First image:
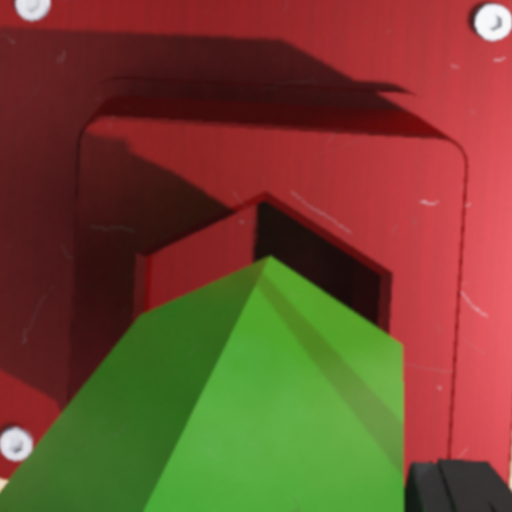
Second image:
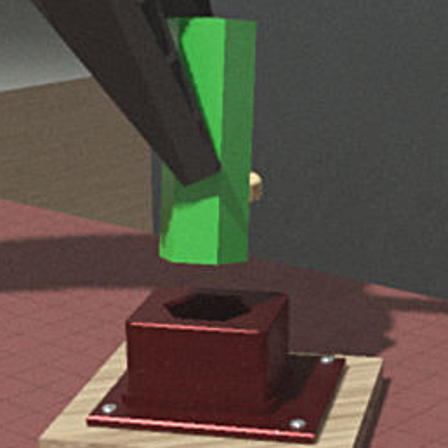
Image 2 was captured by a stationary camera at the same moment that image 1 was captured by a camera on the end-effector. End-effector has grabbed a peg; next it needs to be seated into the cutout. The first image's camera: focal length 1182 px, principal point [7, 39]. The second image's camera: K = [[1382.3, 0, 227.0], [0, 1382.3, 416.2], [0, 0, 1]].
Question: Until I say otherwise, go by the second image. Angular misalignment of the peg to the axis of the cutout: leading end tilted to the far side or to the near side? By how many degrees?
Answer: 9 degrees to the near side

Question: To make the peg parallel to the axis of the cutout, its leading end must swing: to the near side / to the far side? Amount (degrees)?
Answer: 9 degrees to the far side

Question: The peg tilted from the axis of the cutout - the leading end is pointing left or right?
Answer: left

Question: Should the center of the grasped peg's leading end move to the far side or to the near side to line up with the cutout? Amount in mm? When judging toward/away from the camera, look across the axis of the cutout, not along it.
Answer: 0.4 mm to the near side

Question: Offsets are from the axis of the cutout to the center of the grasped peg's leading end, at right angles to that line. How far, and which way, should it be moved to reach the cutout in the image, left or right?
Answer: 1.7 mm right

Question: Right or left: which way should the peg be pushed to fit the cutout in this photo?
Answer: It should be pushed to the right.
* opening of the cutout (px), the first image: [258, 333]
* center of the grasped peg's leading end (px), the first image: [264, 402]
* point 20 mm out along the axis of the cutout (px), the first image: [268, 403]
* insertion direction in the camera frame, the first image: [0.17, -0.05, 0.98]
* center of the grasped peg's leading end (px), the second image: [203, 258]
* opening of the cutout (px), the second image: [209, 307]
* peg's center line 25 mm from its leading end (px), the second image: [205, 173]
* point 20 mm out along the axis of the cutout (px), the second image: [208, 242]
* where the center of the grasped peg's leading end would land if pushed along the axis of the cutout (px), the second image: [203, 306]
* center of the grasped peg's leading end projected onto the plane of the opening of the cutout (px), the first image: [257, 350]
